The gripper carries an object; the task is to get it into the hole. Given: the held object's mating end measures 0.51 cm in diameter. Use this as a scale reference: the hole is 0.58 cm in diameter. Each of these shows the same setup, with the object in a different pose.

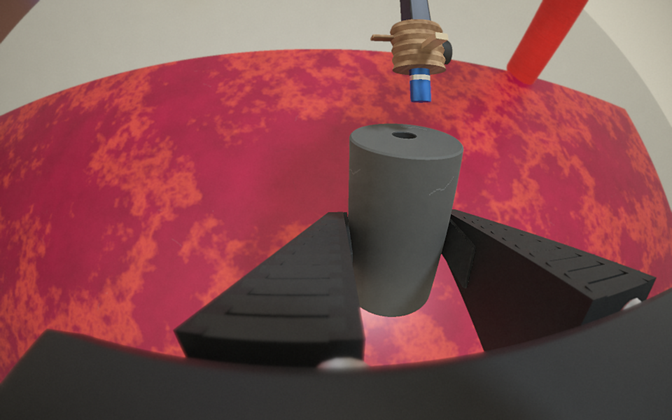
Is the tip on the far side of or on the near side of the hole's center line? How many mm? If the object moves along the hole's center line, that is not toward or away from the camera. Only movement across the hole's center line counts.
far side, 3 mm
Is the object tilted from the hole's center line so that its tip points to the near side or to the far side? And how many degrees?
near side, 15°
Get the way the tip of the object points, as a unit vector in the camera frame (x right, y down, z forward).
[0.04, 0.97, 0.25]

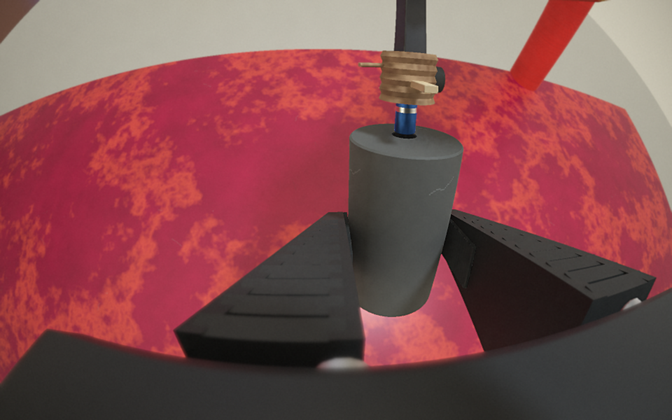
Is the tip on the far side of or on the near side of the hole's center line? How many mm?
0 mm
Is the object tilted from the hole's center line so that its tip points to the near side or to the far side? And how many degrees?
0°
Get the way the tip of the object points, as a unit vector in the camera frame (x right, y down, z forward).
[0.01, 0.86, 0.51]

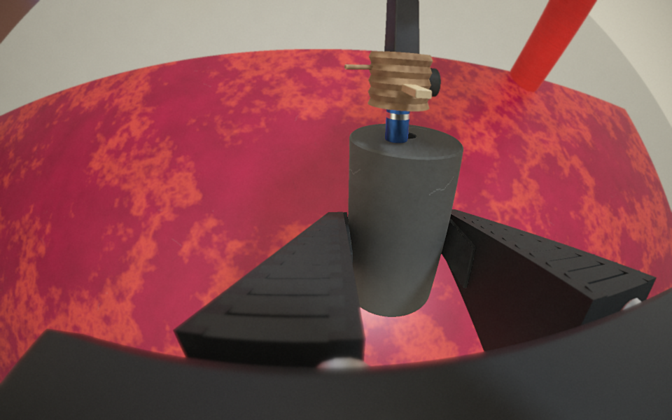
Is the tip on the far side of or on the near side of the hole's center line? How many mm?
near side, 7 mm
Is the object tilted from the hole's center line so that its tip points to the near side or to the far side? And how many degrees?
0°
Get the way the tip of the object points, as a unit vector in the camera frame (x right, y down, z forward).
[0.01, 0.86, 0.51]

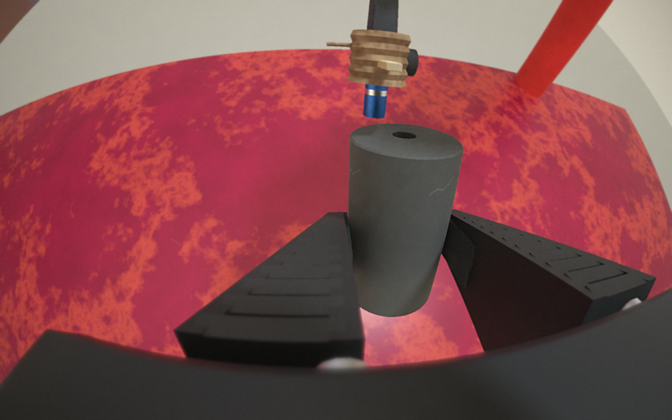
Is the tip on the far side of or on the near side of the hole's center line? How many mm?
near side, 3 mm
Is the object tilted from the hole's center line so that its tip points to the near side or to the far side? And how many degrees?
0°
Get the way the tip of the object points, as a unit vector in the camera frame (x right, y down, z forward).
[-0.05, 0.85, 0.52]

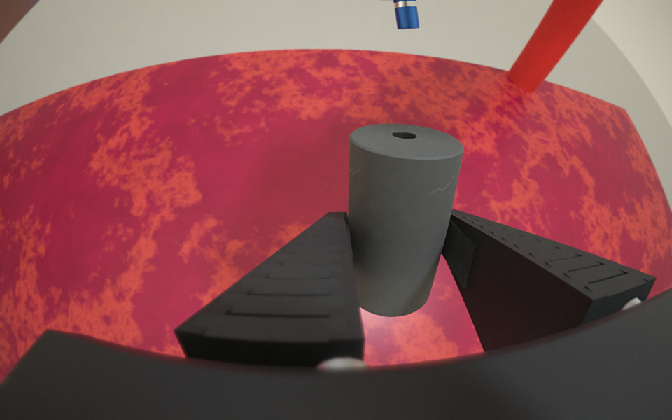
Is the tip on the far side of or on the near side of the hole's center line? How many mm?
far side, 1 mm
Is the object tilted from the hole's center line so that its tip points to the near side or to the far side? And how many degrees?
far side, 3°
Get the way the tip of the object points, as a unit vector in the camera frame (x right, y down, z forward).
[0.16, 0.84, 0.52]

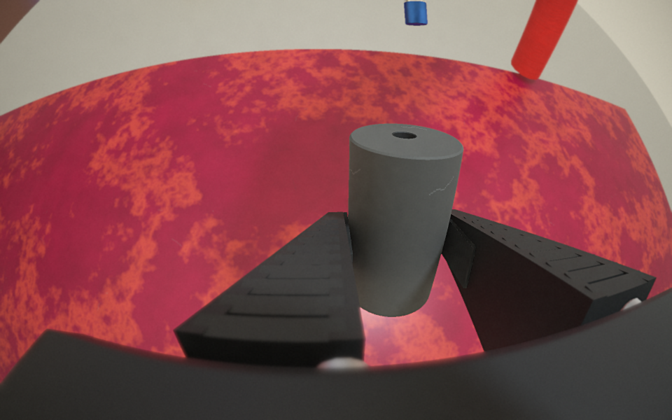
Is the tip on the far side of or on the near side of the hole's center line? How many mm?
far side, 1 mm
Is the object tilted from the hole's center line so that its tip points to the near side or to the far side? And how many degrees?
near side, 2°
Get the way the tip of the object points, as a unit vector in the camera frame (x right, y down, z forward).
[0.07, 0.88, 0.46]

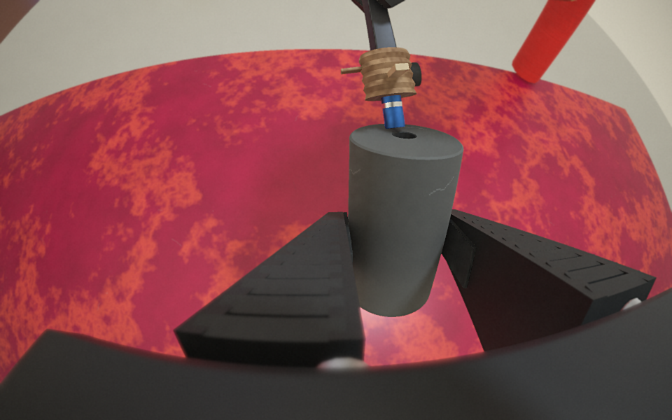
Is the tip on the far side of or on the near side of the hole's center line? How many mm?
far side, 3 mm
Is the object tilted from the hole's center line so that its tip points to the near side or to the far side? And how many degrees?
near side, 15°
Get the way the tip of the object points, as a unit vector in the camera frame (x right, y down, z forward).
[0.15, 0.96, 0.24]

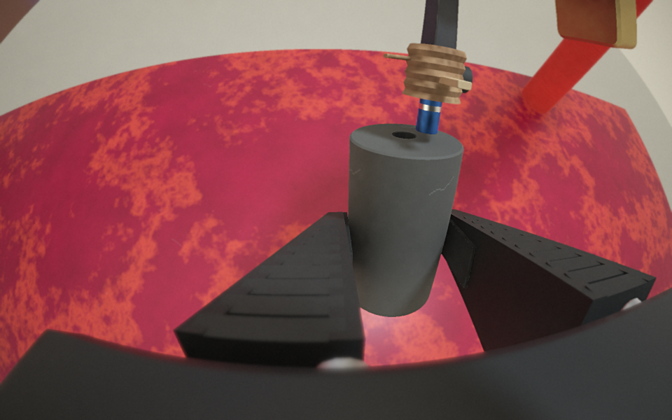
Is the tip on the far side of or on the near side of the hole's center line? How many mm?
near side, 3 mm
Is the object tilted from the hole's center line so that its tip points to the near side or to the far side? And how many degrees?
near side, 2°
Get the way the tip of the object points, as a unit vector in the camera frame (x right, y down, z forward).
[-0.06, 0.87, 0.49]
